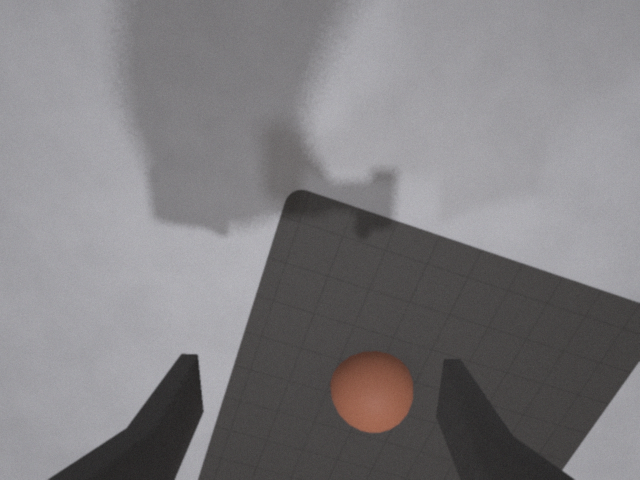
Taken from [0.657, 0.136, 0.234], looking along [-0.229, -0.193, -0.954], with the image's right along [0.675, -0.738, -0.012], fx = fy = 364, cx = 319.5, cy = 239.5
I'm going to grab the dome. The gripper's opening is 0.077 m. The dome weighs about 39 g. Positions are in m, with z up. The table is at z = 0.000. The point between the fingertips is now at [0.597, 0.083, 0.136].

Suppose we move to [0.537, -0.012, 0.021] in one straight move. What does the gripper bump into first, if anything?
Nothing

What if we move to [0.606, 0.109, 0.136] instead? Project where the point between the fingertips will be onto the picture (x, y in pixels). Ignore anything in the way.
[278, 318]
